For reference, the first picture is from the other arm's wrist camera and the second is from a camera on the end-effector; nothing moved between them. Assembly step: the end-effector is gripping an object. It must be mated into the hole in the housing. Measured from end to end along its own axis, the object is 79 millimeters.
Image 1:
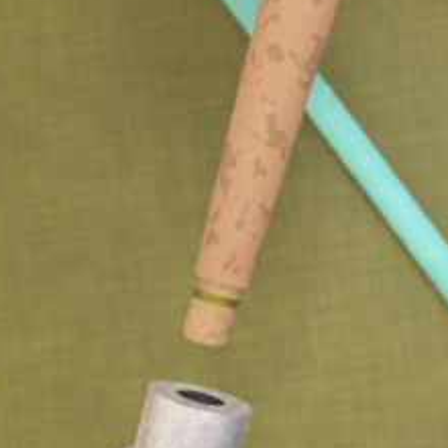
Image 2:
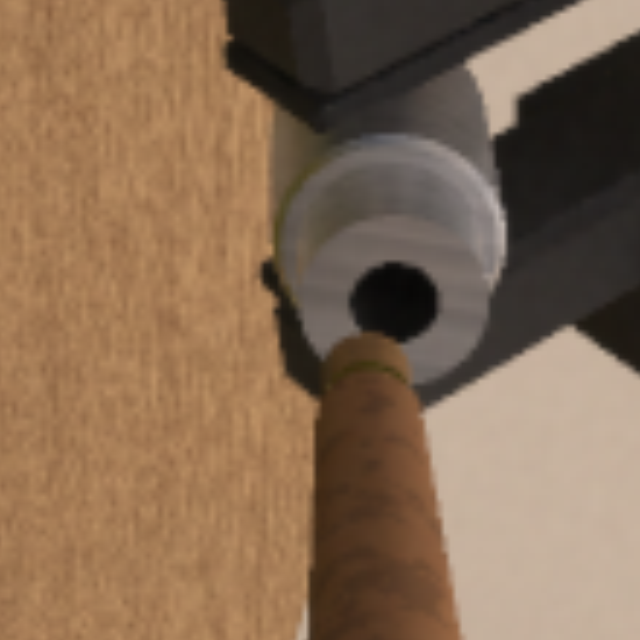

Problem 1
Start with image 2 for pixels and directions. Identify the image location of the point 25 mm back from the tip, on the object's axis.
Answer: [381, 596]
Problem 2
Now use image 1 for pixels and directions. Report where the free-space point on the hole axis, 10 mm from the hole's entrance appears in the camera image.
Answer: [224, 303]
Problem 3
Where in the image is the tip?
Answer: [203, 340]
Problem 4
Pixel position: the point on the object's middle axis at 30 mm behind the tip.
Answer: [284, 51]
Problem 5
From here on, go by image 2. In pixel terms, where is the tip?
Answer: [365, 367]
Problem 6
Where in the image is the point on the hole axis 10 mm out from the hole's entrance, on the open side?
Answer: [401, 385]
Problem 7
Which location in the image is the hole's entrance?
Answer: [394, 303]
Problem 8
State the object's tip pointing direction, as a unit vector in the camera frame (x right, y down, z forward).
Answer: [-0.08, -0.48, 0.87]
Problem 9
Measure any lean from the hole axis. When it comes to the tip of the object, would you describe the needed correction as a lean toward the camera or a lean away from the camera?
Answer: Toward
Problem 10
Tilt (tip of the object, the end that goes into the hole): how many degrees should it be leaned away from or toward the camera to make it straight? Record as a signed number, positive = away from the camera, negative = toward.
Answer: -2°
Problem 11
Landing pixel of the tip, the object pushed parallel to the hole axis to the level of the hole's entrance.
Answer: [362, 322]
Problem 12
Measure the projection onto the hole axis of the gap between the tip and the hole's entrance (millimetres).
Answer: 5.5 mm
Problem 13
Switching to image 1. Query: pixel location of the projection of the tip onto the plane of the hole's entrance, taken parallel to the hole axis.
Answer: [191, 391]
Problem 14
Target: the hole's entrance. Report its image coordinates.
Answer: [200, 397]
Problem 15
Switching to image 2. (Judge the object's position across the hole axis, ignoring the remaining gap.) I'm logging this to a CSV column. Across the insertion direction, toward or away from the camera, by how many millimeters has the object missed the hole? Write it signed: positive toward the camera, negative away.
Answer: -1.1
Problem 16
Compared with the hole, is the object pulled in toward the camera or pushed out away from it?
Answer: Pushed out
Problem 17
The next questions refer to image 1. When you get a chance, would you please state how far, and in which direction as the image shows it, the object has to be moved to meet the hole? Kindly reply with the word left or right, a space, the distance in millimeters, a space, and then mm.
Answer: right 1.1 mm
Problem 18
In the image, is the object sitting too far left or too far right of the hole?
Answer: Left
